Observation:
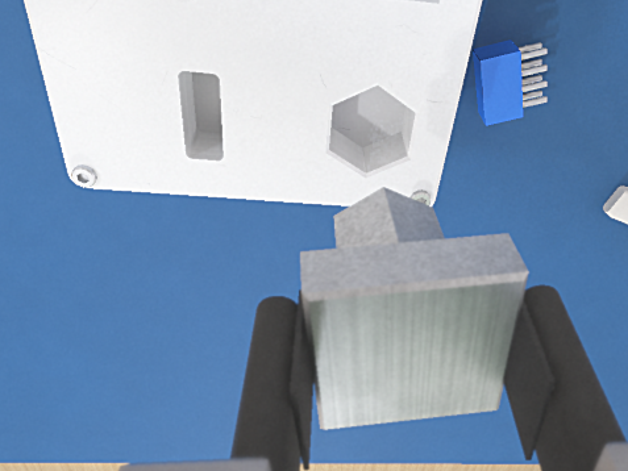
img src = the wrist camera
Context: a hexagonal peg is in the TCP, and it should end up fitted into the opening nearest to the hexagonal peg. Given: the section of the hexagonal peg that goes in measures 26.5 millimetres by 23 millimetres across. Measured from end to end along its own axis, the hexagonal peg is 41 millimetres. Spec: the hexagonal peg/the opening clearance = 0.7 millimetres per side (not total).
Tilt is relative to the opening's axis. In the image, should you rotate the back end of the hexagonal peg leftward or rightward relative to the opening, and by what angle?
Leftward, 3°

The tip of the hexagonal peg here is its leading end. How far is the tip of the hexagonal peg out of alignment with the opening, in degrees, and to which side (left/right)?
3 degrees, left

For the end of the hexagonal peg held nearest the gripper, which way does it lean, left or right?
right

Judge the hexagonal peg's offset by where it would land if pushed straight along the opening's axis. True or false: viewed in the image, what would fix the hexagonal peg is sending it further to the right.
True

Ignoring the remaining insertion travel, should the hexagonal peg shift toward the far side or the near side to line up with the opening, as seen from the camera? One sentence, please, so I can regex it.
It should shift toward the near side.

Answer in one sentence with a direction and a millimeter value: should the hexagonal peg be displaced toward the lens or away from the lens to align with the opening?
It should be displaced 4.1 mm toward the lens.

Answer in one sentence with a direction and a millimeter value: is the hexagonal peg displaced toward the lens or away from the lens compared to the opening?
It is displaced 4.1 mm away from the lens.

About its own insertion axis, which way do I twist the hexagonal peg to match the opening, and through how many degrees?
Clockwise, through 8 degrees.

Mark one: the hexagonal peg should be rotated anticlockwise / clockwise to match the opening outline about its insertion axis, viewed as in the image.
clockwise
